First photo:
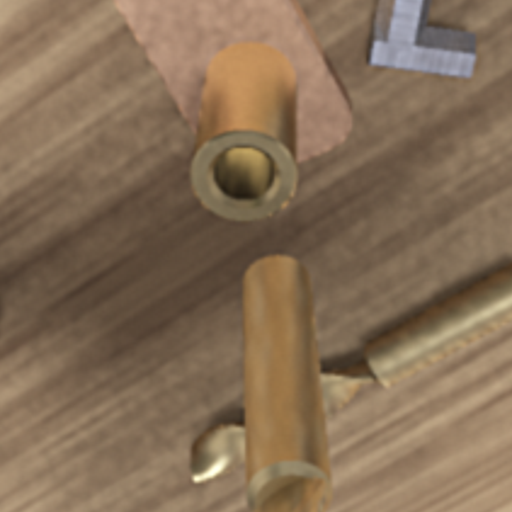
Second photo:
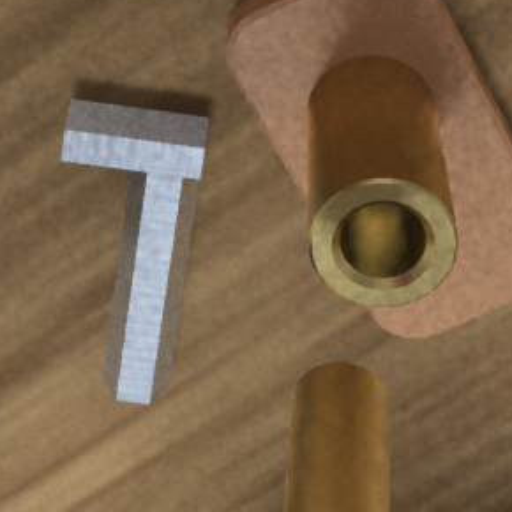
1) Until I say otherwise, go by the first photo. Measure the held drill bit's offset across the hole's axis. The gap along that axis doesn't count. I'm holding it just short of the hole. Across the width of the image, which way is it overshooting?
To the right.

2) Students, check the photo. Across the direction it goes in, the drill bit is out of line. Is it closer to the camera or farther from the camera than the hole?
Closer

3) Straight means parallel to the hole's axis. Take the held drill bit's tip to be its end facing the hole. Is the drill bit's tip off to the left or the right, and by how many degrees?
The left, 3°

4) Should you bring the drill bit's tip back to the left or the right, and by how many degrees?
The right, 3°

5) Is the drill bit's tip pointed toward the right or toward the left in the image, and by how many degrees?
Toward the left, 3°
